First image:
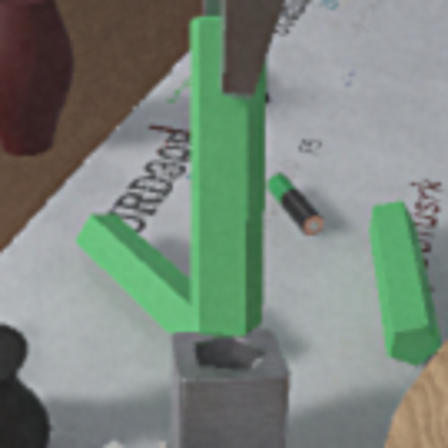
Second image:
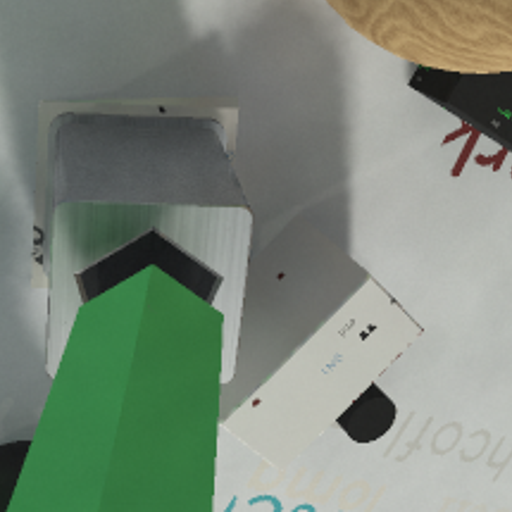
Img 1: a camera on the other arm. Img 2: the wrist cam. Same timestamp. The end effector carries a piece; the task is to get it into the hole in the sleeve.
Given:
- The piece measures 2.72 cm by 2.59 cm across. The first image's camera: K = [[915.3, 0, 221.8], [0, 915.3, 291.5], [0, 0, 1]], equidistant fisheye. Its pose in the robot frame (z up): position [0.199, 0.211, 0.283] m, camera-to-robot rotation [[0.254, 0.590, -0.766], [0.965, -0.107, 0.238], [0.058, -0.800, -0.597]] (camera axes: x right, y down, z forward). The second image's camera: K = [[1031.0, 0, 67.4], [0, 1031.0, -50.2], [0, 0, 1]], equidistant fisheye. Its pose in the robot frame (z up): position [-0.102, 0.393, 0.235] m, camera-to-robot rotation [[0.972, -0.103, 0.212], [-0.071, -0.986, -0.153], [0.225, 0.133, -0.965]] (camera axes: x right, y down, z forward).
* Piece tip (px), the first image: (225, 328)
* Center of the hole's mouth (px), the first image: (228, 352)
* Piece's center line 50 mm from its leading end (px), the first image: (226, 195)
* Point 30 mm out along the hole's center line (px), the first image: (230, 279)
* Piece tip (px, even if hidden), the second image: (151, 328)
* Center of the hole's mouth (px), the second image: (147, 297)
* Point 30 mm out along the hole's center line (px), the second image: (158, 373)
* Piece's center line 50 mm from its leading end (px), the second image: (121, 479)
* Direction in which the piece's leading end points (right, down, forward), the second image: [0.16, -0.11, 0.98]
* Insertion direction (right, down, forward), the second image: [0.01, -0.13, 0.99]
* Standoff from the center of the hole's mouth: 10.5 mm
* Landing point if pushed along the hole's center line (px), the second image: (147, 304)
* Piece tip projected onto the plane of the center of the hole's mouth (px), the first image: (224, 353)

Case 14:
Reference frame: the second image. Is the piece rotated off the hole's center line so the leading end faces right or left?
Right

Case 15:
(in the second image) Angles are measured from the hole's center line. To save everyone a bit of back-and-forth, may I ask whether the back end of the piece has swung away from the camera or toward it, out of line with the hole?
Toward

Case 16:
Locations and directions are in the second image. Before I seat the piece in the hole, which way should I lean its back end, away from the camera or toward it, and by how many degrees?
Away from the camera, by 2 degrees.

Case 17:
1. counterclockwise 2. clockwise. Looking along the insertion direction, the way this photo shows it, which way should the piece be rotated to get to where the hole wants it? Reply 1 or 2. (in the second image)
2

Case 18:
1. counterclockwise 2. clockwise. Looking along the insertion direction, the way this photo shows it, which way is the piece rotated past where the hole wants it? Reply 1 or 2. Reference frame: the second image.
1

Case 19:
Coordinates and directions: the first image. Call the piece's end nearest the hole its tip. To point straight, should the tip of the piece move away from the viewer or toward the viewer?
away

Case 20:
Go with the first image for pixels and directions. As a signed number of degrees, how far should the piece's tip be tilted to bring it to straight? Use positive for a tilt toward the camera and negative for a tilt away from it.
-9°
